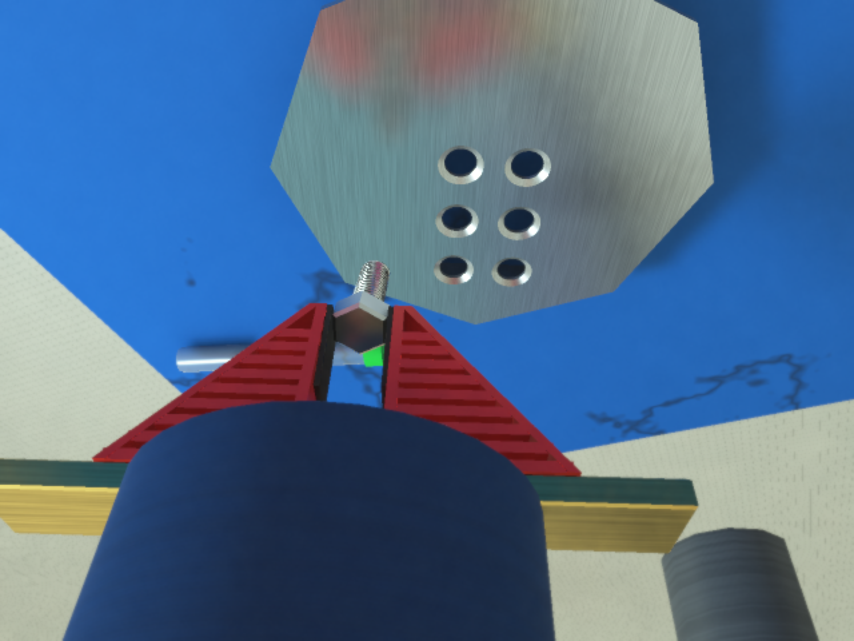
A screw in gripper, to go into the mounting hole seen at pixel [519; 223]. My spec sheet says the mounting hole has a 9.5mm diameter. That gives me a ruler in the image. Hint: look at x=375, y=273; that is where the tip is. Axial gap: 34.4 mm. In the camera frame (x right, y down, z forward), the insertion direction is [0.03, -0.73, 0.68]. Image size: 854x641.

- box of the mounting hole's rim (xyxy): [503, 211, 534, 235]
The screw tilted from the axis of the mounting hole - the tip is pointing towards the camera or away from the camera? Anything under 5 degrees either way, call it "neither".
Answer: away
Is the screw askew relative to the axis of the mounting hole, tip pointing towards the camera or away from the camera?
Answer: away
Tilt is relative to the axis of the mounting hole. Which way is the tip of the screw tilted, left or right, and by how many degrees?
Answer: Right, 2 degrees
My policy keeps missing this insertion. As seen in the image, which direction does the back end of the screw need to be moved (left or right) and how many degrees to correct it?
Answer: Right, 2 degrees
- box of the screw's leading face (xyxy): [361, 260, 389, 285]
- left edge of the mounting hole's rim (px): x=503, y=223
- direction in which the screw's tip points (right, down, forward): [0.07, -0.53, 0.85]
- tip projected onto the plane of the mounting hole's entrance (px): x=384, y=193
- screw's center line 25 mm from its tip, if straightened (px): x=367, y=345
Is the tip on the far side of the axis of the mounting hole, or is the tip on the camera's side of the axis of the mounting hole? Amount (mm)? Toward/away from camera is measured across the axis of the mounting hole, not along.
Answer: camera's side, 12 mm
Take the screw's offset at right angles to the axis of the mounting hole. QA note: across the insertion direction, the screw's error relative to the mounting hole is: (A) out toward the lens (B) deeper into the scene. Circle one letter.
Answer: A
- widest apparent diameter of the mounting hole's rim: 31 px
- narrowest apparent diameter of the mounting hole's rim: 24 px
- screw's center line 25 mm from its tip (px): x=361, y=323
